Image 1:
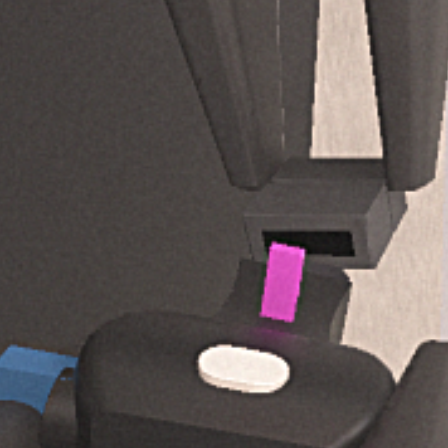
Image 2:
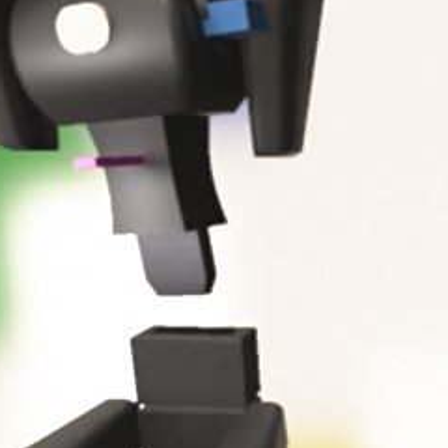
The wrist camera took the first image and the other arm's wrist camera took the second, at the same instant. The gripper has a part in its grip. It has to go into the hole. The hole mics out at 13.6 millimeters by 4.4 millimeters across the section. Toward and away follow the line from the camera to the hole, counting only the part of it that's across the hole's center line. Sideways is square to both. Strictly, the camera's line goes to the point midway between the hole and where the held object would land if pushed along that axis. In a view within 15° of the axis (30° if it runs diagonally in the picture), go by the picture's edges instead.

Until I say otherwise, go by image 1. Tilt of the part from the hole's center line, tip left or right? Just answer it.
Left
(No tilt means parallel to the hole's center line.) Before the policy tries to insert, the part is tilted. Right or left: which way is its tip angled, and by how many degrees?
Left, 5 degrees
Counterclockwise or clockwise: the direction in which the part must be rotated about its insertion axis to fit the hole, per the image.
counterclockwise
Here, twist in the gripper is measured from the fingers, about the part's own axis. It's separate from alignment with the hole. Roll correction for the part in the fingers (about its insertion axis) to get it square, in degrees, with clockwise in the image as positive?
-16°
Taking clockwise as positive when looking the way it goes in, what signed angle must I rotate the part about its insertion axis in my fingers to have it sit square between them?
-16°
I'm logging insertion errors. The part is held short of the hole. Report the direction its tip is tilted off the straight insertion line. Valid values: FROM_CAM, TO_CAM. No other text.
FROM_CAM
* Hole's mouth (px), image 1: x=308, y=243
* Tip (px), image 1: x=308, y=267
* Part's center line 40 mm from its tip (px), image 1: x=235, y=433
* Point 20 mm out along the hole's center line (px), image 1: x=262, y=310
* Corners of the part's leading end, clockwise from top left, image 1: x=276, y=253, x=342, y=267, x=339, y=281, x=274, y=267
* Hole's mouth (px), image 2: x=194, y=331
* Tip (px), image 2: x=184, y=295
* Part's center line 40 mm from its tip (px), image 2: x=132, y=38
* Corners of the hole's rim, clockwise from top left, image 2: x=149, y=333, x=160, y=327, x=238, y=329, x=230, y=335
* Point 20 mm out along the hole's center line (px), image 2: x=183, y=211
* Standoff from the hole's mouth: 6 mm
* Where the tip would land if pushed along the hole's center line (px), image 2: x=188, y=329
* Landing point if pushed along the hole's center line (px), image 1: x=320, y=249
